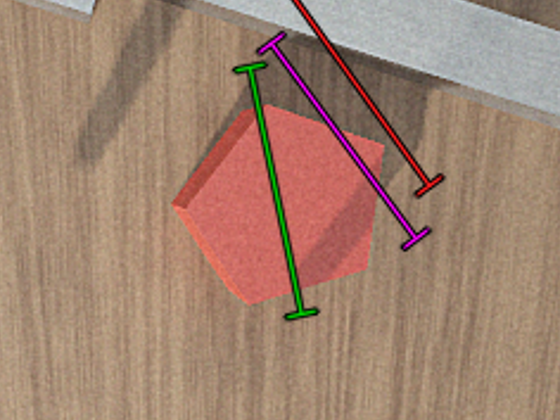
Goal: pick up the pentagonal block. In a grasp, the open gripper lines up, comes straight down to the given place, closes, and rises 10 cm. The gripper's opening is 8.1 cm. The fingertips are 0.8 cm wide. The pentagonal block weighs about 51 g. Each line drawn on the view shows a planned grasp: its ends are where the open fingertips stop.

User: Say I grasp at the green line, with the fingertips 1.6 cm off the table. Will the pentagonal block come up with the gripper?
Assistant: Yes
